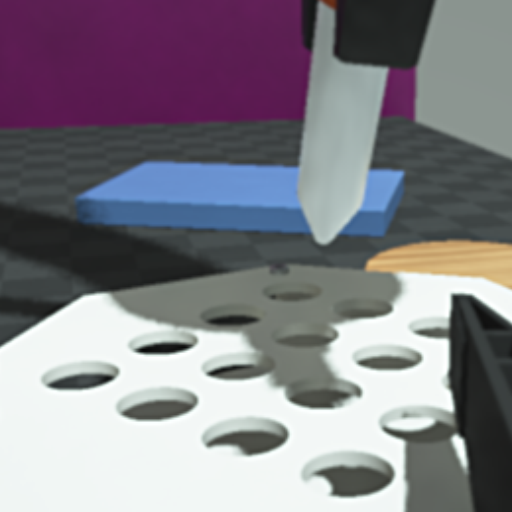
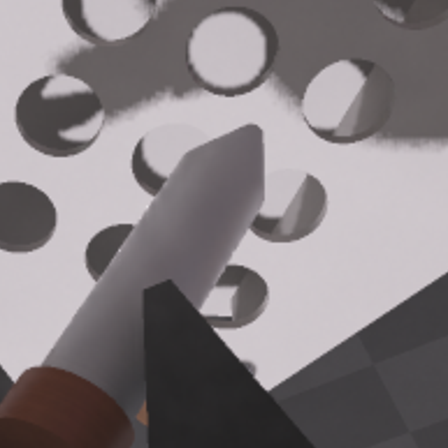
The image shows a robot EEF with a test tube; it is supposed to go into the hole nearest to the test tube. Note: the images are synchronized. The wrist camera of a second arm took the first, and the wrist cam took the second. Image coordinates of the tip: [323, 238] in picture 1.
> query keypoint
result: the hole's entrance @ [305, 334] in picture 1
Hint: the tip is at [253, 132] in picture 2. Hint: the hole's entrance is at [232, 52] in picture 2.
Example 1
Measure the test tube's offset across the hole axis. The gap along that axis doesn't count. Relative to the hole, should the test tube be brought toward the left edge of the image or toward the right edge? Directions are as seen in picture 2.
It should be brought toward the left edge.
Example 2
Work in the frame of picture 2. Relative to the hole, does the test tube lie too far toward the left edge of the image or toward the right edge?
It lies too far toward the right edge.
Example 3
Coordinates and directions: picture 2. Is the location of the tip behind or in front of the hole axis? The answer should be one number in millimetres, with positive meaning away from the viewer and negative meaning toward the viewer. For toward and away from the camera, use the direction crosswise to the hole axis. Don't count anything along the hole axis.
4.0
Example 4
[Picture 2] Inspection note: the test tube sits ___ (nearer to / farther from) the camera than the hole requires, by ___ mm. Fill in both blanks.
Farther from, 4.0 mm
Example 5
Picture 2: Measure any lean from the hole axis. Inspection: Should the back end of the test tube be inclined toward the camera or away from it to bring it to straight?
The back end should be inclined 9° toward the camera.
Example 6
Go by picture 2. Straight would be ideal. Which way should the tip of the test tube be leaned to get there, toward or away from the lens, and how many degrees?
Away from the lens, 9°
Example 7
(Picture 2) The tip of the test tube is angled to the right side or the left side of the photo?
It is angled to the right side.
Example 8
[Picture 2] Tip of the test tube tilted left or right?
Right
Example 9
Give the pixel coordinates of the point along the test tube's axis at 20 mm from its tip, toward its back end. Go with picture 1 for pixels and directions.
[334, 164]
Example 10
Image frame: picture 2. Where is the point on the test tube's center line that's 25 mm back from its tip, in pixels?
[182, 244]
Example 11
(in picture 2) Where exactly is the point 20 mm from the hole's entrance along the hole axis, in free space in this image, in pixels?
[240, 105]
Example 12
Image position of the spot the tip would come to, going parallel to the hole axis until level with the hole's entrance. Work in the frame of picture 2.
[243, 74]
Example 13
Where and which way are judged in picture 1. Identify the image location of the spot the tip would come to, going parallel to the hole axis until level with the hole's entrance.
[324, 332]
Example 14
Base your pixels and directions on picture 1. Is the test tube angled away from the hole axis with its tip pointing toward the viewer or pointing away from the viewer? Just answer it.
away
